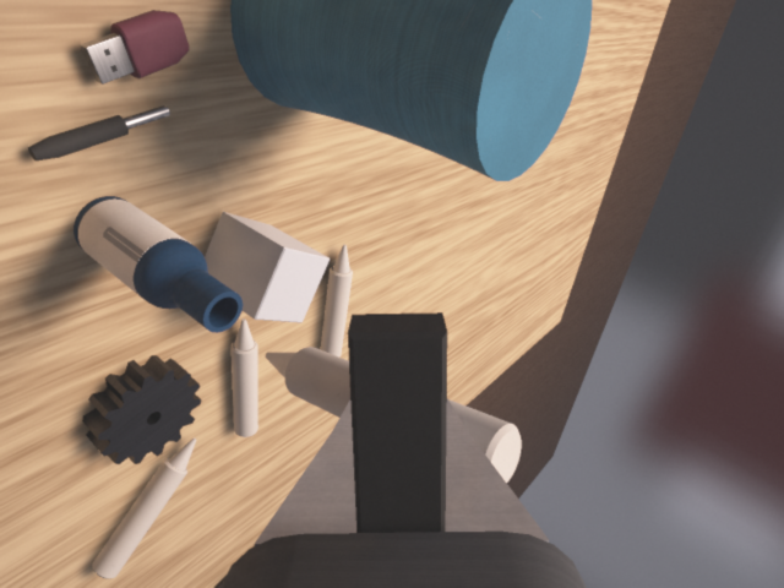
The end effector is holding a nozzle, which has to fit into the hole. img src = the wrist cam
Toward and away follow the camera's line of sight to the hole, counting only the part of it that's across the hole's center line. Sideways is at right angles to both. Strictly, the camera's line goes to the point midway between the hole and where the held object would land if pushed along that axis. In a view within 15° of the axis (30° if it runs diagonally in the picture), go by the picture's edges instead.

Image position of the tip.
(268, 355)
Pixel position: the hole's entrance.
(223, 312)
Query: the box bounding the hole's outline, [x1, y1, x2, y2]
[208, 297, 238, 327]
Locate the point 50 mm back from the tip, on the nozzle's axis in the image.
(395, 411)
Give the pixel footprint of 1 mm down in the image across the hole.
3.2
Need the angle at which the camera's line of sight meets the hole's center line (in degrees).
47 degrees
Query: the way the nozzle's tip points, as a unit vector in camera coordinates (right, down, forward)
[-0.74, -0.19, 0.65]
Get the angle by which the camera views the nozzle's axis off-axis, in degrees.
39 degrees
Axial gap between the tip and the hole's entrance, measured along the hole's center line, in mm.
25 mm
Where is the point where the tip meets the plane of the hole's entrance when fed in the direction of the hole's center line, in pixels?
(216, 316)
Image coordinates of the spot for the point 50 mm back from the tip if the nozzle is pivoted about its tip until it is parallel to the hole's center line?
(399, 453)
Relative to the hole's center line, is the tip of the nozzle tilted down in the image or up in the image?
down
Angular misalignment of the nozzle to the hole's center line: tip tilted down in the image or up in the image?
down
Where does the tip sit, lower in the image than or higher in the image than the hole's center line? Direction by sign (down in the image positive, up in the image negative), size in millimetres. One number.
+2
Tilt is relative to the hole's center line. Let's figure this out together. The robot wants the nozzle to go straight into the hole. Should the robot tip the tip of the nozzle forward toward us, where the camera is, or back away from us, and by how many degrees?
Forward toward us, 14 degrees.
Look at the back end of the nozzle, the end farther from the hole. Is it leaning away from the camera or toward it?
Toward it
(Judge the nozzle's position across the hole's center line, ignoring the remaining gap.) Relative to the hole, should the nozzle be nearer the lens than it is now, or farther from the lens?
Farther
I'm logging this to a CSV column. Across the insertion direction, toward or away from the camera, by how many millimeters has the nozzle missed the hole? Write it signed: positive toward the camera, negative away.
1
